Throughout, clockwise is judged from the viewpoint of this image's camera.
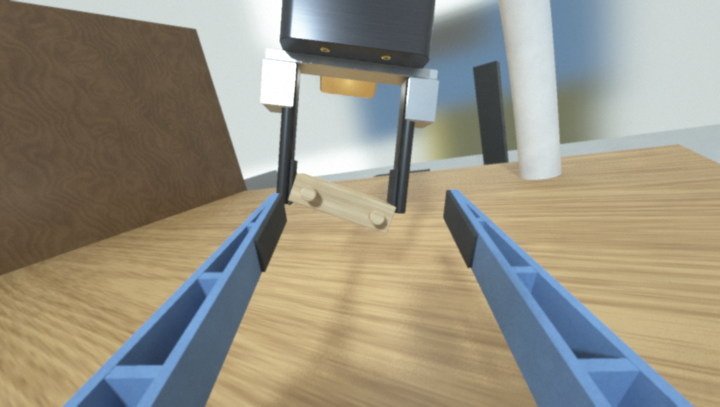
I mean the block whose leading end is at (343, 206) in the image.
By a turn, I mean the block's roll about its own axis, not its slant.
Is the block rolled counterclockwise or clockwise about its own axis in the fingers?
clockwise
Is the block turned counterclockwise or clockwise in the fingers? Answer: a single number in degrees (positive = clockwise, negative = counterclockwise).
14
